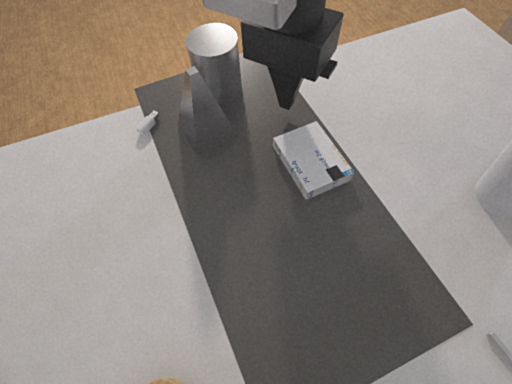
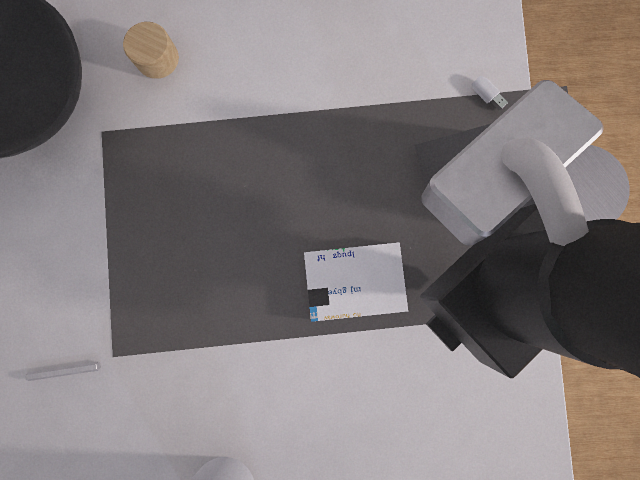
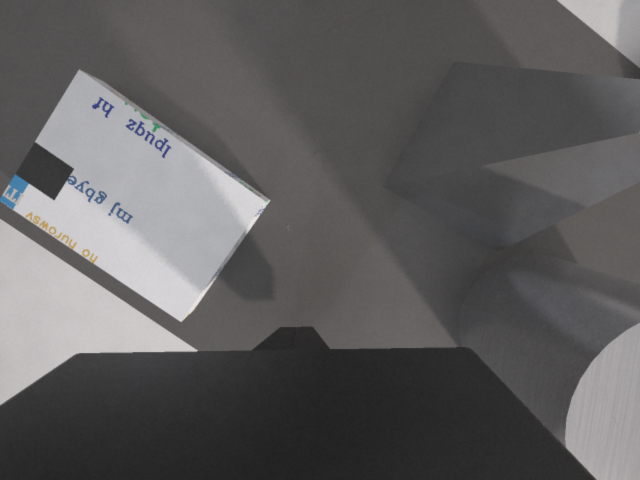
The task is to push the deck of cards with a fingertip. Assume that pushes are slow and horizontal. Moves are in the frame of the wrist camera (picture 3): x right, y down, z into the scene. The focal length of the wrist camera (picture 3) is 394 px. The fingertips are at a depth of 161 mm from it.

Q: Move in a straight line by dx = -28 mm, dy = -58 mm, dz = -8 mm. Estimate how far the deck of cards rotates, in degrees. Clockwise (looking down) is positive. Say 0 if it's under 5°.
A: -22
